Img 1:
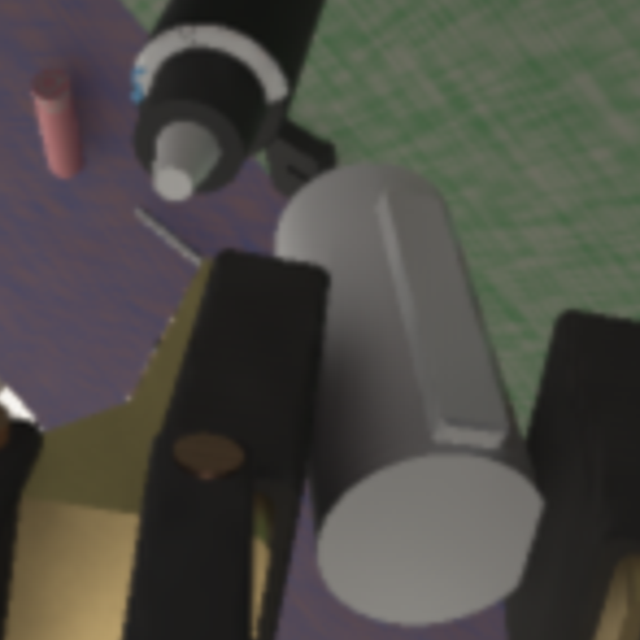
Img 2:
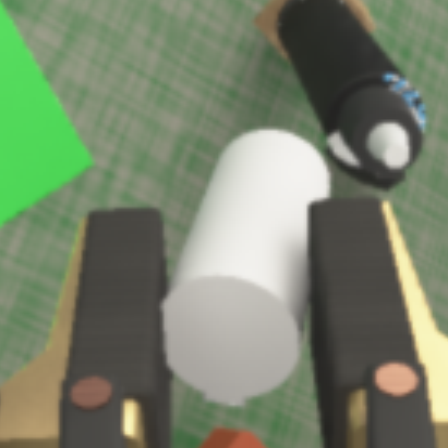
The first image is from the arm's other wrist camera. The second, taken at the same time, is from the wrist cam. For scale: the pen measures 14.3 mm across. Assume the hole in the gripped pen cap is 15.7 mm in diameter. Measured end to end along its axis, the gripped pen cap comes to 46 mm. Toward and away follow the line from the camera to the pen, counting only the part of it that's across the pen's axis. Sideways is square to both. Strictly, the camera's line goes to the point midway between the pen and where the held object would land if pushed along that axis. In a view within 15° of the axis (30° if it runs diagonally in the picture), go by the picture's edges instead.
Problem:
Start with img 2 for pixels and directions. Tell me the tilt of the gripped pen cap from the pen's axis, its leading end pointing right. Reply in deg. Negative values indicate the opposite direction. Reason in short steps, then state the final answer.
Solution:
Leading end at (272, 180)
30 mm back along its center line: (244, 275)
If it were straight, that would be at (295, 258)
The difference has a component of 53.6 px left
At about 6.94 px/mm, that's 53.6 / 6.94 = 7.7 mm
Its rear end leans asin(7.7 / 30) = 15° that way, so its leading end points right
=> 15
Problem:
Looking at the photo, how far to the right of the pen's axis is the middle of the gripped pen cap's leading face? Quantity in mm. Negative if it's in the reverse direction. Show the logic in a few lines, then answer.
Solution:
Leading end at (272, 180), pen at (396, 156)
Gap along the axis ≈ 3.9 mm
Pushed straight on, it lands at (269, 172)
Its miss has a component of 122.0 px left
Scale that way ≈ 5.82 px/mm
Offset = 122.0 / 5.82 = 21.0 mm
=> -21.0
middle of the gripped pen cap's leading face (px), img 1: (365, 237)
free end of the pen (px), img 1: (172, 184)
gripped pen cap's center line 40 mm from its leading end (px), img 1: (423, 495)
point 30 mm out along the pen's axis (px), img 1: (97, 363)
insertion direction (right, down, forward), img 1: [0.10, -0.57, 0.82]
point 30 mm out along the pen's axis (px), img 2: (440, 227)
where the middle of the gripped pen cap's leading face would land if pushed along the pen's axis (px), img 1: (370, 216)
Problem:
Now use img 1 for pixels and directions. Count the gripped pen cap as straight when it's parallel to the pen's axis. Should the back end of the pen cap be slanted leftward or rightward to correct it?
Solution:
It should be slanted leftward.
